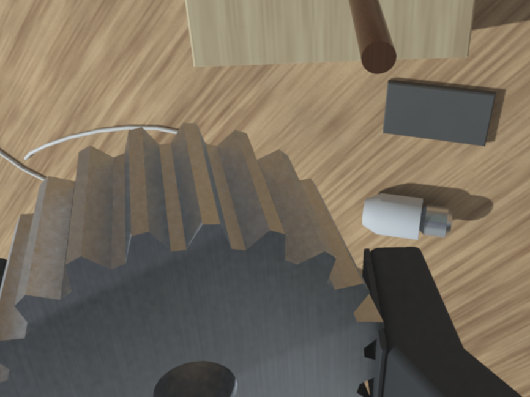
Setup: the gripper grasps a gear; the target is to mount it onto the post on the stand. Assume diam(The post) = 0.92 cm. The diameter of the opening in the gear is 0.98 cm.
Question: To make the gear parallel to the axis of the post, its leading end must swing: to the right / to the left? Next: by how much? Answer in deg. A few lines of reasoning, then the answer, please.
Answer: Leading end at (179,266)
20 mm back along its center line: (192,367)
If it were straight, that would be at (155,377)
The difference has a component of 37.6 px to the right
At about 8.17 px/mm, that's 37.6 / 8.17 = 4.6 mm
Its back end leans asin(4.6 / 20) = 13° that way, so its leading end points to the left
So: right, 13 deg

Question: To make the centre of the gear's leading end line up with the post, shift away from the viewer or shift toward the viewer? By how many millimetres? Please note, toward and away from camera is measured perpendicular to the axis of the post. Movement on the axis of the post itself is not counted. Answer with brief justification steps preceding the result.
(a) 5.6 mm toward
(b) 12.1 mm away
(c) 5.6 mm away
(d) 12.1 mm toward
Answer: Leading end at (179,266), post at (378,57)
Gap along the axis ≈ 85.7 mm
Pushed straight on, it lands at (229,43)
Its miss has a component of 20.3 px toward the viewer
Scale that way ≈ 3.62 px/mm
Offset = 20.3 / 3.62 = 5.6 mm
So: c

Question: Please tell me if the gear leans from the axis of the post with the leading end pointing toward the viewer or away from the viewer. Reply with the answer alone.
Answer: away

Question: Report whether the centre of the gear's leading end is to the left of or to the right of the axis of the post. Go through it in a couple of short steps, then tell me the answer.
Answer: Leading end at (179,266), post at (378,57)
Gap along the axis ≈ 85.7 mm
Pushed straight on, it lands at (229,43)
Its miss has a component of 149.2 px to the left
Scale that way ≈ 3.86 px/mm
Offset = 149.2 / 3.86 = 38.7 mm
So: left

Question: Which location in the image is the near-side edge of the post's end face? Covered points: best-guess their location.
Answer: (379,41)

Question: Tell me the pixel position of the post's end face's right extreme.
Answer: (396,57)

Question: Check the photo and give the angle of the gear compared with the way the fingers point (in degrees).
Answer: 13 deg

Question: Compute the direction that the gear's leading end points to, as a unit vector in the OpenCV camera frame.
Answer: [-0.21, -0.49, 0.84]
